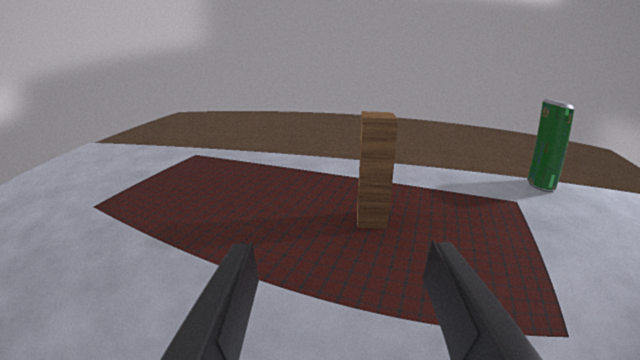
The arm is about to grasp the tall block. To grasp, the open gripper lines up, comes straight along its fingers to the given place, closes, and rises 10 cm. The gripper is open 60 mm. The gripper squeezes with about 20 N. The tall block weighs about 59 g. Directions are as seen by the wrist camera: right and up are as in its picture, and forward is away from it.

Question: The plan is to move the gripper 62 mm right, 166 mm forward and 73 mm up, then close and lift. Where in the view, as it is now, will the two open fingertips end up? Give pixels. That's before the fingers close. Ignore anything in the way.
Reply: (363, 132) and (424, 133)

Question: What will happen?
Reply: A finger hits the tall block on the way in.

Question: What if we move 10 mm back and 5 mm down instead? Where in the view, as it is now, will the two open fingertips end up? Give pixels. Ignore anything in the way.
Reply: (250, 284) and (436, 281)

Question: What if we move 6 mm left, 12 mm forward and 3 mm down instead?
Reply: (247, 259) and (400, 259)

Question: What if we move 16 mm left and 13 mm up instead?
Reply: (211, 224) and (385, 226)

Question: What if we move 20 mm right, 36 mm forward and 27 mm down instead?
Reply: (314, 294) and (433, 289)

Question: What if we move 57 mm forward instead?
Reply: (279, 232) and (389, 232)

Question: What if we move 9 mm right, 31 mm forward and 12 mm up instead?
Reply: (290, 216) and (422, 215)

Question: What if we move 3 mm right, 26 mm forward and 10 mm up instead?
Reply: (275, 222) and (413, 221)
